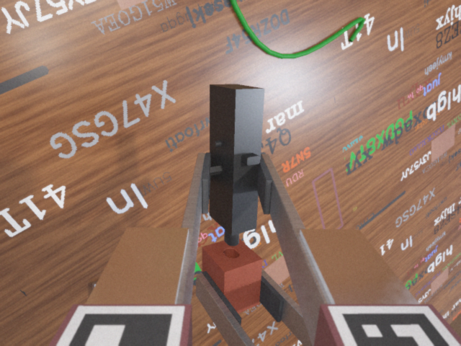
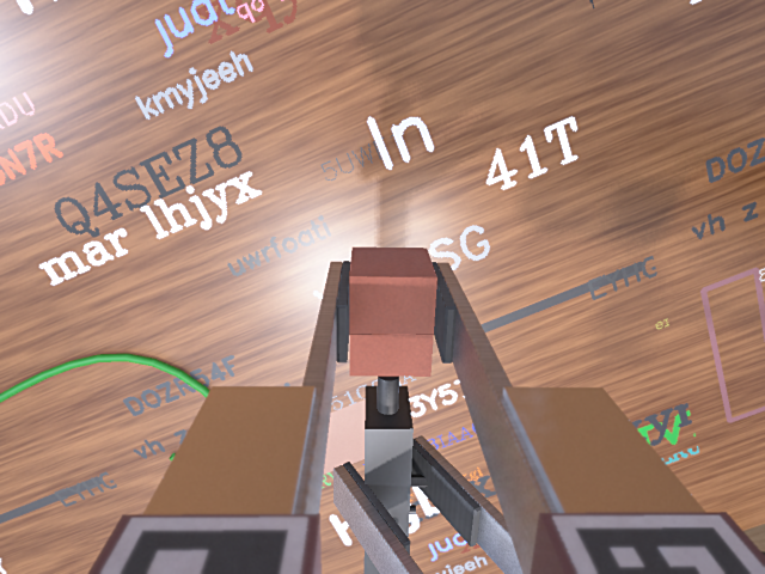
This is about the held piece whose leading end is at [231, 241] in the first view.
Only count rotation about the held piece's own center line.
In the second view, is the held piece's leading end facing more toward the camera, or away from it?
Toward
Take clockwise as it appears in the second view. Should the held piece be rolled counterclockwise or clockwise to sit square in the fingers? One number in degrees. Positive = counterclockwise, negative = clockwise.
29
